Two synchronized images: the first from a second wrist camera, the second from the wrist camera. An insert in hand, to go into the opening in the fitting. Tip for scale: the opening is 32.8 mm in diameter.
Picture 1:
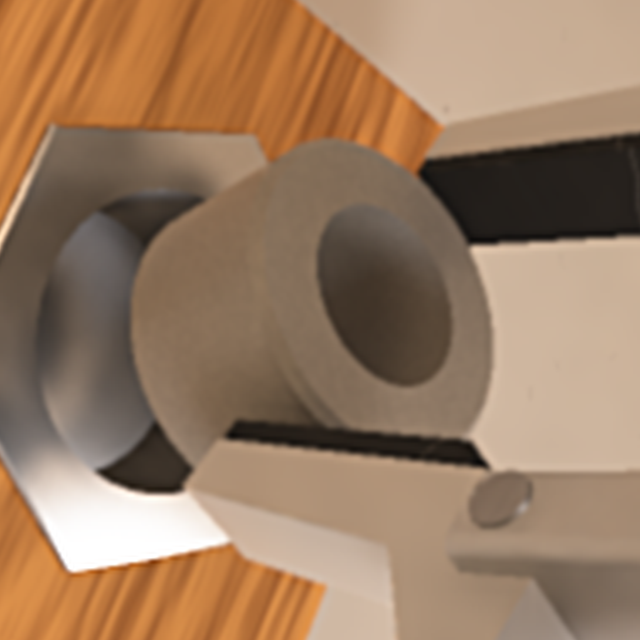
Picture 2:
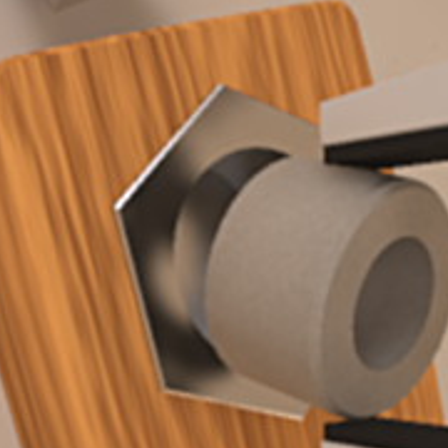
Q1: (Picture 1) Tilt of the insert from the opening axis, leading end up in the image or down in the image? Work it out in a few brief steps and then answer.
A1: Leading end at x=259, y=352
10 mm back along its center line: x=324, y=322
If it were straight, that would be at x=324, y=354
The difference has a component of 31.5 px up in the image
At about 10.33 px/mm, that's 31.5 / 10.33 = 3.0 mm
Its tail end leans asin(3.0 / 10) = 17° that way, so its leading end points down in the image
Answer: down
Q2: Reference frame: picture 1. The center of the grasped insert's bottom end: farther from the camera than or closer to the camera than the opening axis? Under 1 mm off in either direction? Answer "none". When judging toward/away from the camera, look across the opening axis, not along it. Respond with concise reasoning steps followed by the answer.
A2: Picture 1: leading end at x=259, y=352, opening at x=169, y=342
Picture 2: leading end at x=287, y=269, opening at x=265, y=255
Let g be the gap along the axis, d the offset away from picture 1's camera, and s the offset downward in picture 1
s ≈ 0.8 mm
In picture 1 it looks 9.3 mm out along the axis: 0.58 g + 0.81 d = 9.3
In picture 2 it looks 3.0 mm out along the axis: 0.62 g - 0.6 d - 0.5 s = 3.0
Solving: g = 9.8 mm, d = 4.5 mm
Answer: farther
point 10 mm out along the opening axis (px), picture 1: x=226, y=343
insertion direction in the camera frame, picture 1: [-0.51, 0.00, 0.86]
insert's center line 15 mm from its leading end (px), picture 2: x=372, y=297
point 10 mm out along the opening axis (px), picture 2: x=309, y=253
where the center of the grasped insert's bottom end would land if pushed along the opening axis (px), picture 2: x=245, y=271
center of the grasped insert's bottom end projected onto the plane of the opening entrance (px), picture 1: x=202, y=351
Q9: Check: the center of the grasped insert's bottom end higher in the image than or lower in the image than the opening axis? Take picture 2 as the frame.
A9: lower
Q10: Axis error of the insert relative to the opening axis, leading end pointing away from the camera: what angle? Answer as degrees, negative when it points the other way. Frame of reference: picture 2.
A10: -10
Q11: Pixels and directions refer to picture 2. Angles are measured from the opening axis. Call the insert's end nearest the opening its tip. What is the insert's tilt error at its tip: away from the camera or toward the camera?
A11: The tip is off by 10° toward the camera.
